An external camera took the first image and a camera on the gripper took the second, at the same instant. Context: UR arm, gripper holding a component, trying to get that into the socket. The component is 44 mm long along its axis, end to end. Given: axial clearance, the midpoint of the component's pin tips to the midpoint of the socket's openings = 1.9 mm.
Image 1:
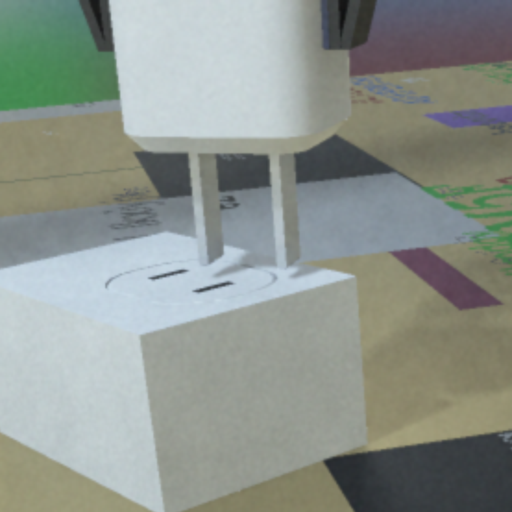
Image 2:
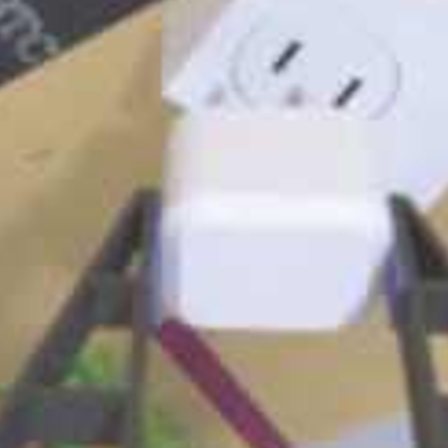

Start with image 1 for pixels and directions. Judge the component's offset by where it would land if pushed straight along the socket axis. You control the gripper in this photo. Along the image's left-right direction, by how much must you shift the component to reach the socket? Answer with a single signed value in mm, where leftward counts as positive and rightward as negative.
+9.4 mm
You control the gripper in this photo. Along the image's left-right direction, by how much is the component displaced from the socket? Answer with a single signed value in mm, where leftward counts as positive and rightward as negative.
-9.4 mm
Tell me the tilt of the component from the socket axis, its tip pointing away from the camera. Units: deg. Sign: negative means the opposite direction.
+1
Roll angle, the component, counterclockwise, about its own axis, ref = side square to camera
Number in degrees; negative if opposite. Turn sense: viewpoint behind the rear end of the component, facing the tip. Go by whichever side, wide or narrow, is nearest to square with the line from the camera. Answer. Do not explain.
-23
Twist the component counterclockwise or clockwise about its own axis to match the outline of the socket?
clockwise
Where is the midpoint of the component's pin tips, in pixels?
(250, 262)
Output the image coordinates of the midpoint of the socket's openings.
(190, 280)
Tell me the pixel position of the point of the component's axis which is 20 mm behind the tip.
(239, 128)
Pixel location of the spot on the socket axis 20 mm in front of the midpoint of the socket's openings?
(174, 146)
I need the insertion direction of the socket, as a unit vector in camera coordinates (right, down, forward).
[0.07, 0.90, 0.43]
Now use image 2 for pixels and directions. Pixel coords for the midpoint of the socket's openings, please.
(317, 75)
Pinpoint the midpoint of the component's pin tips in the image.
(264, 100)
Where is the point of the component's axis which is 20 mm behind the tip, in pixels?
(269, 171)
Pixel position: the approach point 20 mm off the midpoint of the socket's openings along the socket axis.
(330, 145)
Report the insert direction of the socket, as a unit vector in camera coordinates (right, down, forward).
[0.05, -0.62, 0.78]
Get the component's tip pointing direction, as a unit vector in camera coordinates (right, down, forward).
[0.08, -0.61, 0.79]
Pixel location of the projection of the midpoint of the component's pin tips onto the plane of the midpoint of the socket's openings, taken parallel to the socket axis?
(263, 93)
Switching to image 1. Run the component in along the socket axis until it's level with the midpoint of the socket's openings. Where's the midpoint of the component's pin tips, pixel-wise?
(251, 275)
